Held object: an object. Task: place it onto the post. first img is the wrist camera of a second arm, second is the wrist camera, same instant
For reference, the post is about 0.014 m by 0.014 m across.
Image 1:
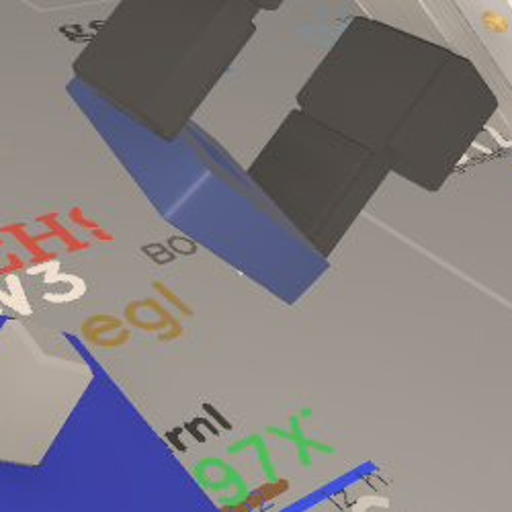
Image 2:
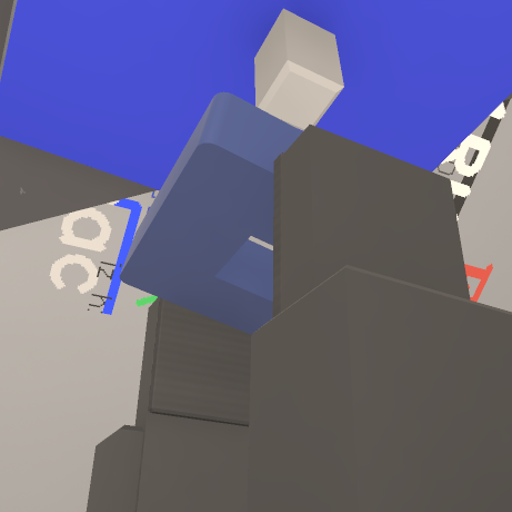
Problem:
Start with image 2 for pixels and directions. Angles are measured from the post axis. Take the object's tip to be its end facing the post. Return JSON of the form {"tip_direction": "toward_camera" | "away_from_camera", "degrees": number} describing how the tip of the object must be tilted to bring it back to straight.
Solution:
{"tip_direction": "away_from_camera", "degrees": 2}

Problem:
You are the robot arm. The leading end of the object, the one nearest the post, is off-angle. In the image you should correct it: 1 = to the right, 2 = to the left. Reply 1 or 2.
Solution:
2

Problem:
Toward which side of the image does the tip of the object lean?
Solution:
Right

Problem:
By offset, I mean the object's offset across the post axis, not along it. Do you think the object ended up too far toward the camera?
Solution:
Yes

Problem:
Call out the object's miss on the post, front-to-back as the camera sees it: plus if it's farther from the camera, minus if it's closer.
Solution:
-1.9 mm

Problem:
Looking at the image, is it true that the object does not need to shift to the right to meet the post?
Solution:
No

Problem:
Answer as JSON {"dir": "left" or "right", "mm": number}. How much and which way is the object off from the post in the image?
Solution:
{"dir": "left", "mm": 5.5}

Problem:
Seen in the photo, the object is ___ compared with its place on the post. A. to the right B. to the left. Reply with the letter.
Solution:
B
